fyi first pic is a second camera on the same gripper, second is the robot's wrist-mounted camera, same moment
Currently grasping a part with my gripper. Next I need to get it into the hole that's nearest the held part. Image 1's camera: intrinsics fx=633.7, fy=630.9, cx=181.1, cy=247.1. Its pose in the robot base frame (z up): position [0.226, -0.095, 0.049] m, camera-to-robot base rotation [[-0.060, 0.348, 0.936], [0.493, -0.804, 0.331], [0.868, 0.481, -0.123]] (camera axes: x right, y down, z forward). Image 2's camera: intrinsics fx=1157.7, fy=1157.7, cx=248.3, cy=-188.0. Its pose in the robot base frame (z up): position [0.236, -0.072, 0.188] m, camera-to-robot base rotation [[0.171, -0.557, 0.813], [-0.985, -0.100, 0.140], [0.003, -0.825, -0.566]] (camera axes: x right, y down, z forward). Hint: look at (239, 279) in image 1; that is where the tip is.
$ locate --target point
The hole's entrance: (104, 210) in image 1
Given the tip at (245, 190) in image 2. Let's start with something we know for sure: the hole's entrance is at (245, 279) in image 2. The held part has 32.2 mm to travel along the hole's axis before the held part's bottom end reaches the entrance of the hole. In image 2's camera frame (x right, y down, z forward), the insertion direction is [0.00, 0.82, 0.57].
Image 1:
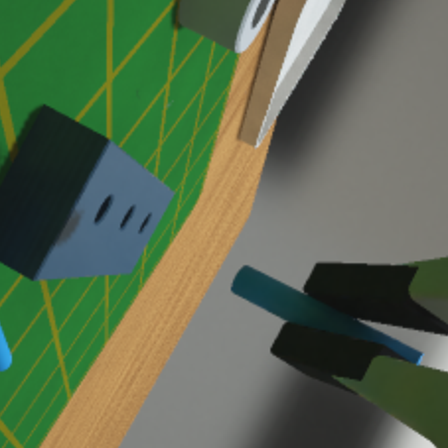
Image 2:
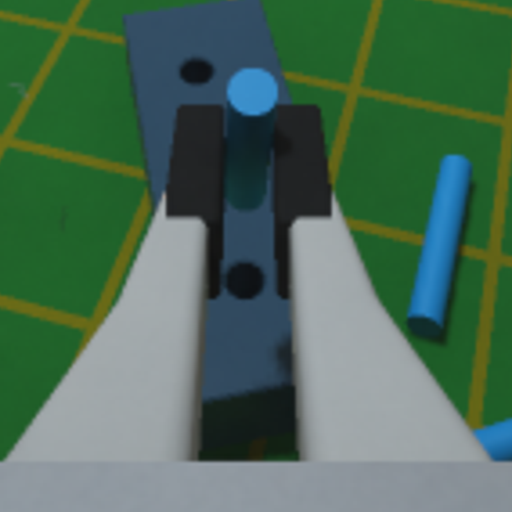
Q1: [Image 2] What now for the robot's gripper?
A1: Swing the part's tail end 19° away from the viewer, pivoting on its tip. Shift the part 7 mm away from the viewer. Then slide it straight in.

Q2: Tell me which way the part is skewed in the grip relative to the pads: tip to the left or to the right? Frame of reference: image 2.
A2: left
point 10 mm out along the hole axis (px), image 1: (144, 232)
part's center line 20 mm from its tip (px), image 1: (333, 326)
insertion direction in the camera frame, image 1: [-0.87, -0.48, 0.12]
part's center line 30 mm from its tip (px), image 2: (251, 109)
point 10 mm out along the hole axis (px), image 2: (245, 242)
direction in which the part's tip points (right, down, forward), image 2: [-0.03, 0.60, 0.80]
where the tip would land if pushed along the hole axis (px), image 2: (245, 317)
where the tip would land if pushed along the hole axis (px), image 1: (98, 201)

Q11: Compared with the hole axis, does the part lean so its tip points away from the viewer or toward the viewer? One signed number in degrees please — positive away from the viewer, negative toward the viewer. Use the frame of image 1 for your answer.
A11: 19
